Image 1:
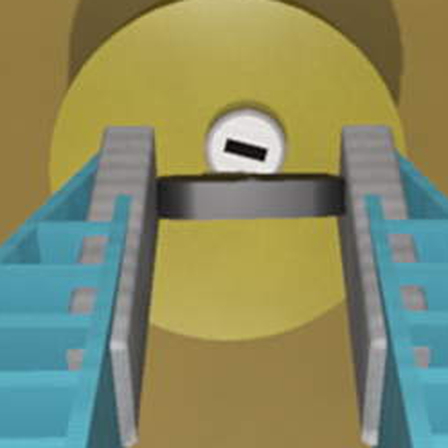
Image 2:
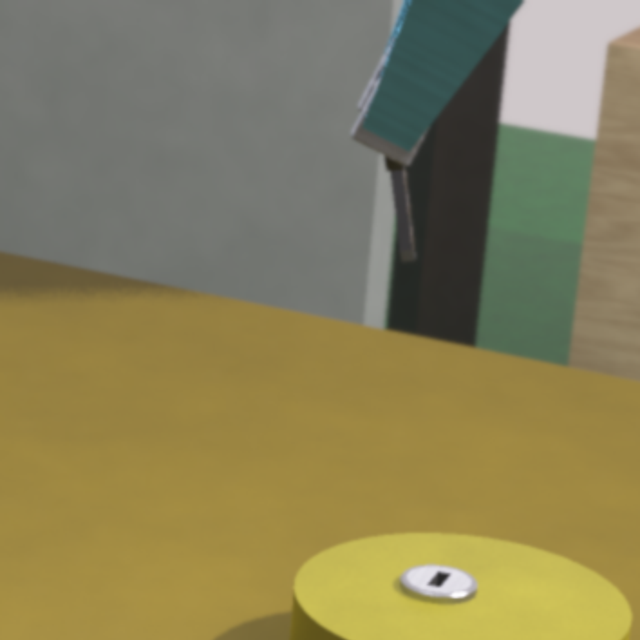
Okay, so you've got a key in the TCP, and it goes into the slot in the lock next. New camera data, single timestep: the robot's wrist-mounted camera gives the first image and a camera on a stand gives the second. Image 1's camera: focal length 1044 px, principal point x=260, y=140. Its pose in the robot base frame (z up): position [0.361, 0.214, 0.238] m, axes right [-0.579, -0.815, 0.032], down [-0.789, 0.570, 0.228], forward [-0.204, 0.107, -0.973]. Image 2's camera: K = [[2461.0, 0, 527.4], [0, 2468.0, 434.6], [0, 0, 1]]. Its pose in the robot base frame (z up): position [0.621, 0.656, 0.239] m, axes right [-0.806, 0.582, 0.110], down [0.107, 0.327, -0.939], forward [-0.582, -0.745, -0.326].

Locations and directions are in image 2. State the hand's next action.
Tilt the key's tail end 12° right and 3° towards the camera, pivoting on its tip. Turn it 16° clockwise, as seen from its tail end. Move the key 13.8 mm right and 3.0 mm away from the camera. Then guide it straight in.
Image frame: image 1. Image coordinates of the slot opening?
x=245, y=150
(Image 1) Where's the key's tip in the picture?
x=233, y=180
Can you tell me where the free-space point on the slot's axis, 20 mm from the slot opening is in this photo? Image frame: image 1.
x=247, y=175
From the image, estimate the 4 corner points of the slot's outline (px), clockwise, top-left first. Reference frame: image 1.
x=226, y=137, x=269, y=148, x=264, y=163, x=222, y=152
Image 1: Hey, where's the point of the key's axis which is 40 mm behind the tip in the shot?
x=254, y=200
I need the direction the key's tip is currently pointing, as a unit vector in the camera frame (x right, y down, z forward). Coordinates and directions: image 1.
[-0.08, -0.01, 1.00]
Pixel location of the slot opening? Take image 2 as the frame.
x=439, y=579
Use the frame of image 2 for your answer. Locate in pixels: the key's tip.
x=408, y=259
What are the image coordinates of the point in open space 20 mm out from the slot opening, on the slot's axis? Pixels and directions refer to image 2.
x=448, y=496
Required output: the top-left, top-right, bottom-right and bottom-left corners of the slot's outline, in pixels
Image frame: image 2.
x=438, y=571, x=452, y=574, x=440, y=588, x=426, y=585
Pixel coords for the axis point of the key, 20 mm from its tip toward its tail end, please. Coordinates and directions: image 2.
x=397, y=167
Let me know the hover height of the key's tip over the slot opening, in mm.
74.1 mm
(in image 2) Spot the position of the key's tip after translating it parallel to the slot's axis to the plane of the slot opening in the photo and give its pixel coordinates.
x=377, y=578
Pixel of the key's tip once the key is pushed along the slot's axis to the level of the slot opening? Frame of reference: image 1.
x=231, y=85
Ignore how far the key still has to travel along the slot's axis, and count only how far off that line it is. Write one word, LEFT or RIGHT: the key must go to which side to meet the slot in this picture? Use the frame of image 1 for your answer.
RIGHT
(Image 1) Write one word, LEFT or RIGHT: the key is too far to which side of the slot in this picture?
LEFT
